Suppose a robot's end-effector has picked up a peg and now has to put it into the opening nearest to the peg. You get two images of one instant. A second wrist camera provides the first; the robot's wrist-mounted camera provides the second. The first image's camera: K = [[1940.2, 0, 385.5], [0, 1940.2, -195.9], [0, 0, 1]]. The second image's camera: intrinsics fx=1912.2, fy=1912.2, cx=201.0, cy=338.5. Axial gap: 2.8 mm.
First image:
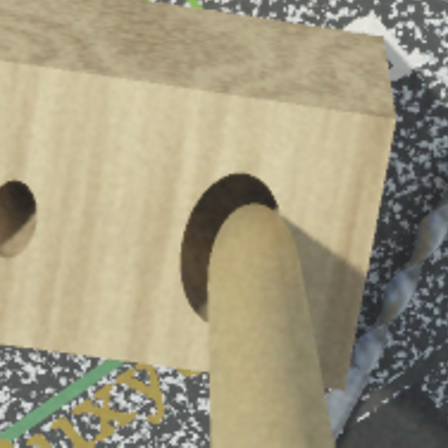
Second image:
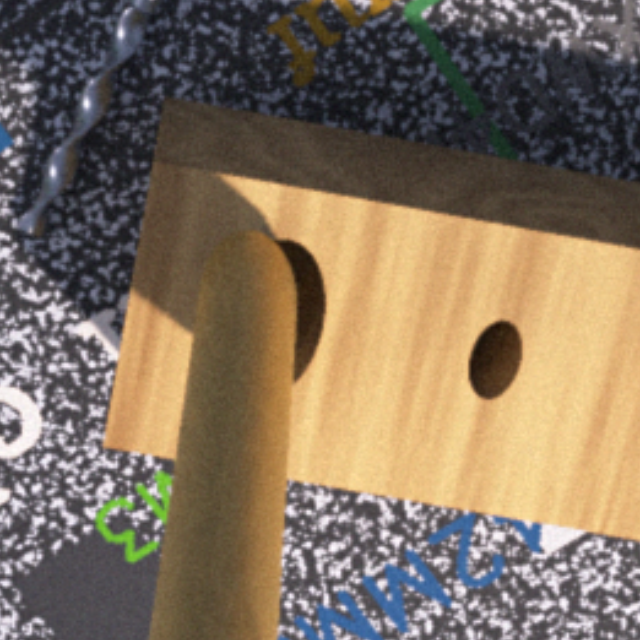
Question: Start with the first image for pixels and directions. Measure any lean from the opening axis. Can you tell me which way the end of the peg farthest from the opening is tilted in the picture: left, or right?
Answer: Right
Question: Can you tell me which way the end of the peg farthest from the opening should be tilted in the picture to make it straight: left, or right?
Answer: Left
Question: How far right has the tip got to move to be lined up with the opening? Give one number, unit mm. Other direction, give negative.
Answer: -3.0
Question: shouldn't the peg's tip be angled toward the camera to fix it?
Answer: yes
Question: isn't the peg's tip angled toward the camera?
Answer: no
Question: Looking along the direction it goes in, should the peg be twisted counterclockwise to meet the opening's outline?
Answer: No.
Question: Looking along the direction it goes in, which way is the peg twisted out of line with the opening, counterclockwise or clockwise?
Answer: It's twisted 10° counterclockwise out of line.
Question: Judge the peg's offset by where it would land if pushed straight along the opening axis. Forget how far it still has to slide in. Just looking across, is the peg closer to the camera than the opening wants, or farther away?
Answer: farther away
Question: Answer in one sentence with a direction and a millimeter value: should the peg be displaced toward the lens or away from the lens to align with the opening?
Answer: It should be displaced 2.9 mm toward the lens.
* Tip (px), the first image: (254, 283)
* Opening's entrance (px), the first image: (231, 250)
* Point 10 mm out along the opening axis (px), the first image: (229, 288)
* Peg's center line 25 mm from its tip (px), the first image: (261, 349)
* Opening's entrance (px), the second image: (271, 320)
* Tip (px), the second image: (247, 304)
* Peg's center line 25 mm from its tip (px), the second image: (235, 426)
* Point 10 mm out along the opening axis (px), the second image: (272, 352)
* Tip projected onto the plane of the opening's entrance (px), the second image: (247, 295)
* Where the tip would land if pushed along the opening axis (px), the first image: (255, 273)
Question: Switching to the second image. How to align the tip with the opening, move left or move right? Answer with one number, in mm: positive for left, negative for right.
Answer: -2.8
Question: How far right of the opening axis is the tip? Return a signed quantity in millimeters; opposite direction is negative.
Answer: -2.8
